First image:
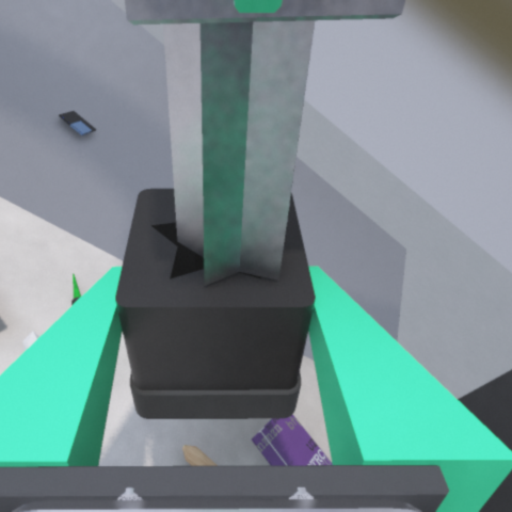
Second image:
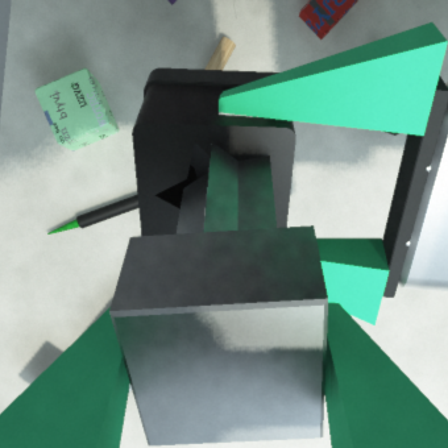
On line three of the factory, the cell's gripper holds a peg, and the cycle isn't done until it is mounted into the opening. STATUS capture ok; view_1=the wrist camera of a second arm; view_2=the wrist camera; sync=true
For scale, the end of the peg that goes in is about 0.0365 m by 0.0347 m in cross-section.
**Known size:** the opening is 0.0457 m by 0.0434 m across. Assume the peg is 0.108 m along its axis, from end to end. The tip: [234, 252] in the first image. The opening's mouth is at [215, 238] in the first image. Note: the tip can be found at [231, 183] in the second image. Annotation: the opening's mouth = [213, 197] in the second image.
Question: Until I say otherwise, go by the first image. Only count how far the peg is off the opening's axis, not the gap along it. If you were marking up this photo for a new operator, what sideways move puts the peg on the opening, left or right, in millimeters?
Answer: Left, 6.5 mm

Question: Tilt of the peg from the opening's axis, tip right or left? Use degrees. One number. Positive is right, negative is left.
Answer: 0

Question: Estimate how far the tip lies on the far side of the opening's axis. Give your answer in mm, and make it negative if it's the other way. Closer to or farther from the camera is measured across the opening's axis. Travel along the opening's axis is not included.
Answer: -6.9

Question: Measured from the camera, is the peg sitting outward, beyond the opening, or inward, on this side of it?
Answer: Inward

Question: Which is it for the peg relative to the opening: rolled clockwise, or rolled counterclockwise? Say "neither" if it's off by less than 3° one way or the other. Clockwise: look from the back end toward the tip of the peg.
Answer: counterclockwise

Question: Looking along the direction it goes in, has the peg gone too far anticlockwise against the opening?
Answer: Yes
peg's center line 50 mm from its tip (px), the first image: [240, 103]
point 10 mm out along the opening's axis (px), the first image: [215, 215]
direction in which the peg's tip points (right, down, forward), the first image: [-0.01, 0.74, 0.67]
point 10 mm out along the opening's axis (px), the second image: [213, 209]
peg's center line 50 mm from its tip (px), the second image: [230, 253]
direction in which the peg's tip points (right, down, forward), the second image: [0.00, -0.64, 0.77]
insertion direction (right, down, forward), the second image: [-0.01, -0.65, 0.76]
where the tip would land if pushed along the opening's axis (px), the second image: [231, 183]
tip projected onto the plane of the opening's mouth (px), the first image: [234, 252]
